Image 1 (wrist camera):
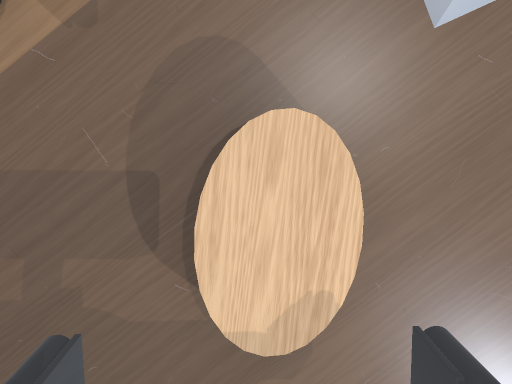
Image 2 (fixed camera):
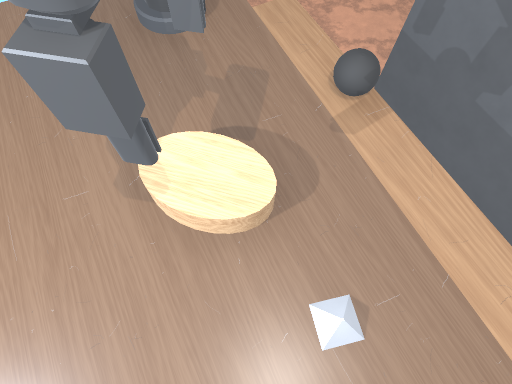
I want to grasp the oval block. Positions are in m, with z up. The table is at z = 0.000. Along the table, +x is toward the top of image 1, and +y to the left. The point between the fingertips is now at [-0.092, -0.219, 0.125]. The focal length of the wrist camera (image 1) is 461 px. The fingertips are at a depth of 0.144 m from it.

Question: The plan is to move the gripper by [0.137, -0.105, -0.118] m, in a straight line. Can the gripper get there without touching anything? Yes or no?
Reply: Yes

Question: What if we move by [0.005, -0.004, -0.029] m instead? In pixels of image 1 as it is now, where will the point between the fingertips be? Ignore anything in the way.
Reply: [258, 310]
